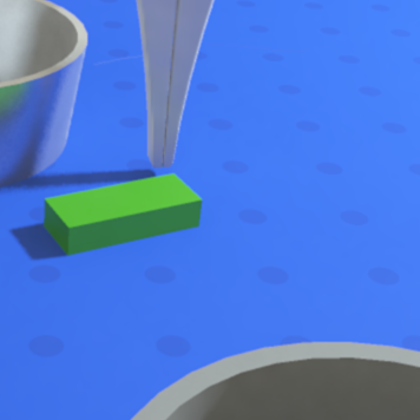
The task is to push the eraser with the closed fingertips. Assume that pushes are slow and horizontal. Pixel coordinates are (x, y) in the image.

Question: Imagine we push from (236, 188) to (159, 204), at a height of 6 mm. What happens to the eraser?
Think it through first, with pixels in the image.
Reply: In the image, it goes mostly left.
The center of mass is at (123, 212).
The push's line passes through the center of mass.
Pushing left, through the center of mass, slides it with almost no turn.
Answer: It slides along with almost no turn.
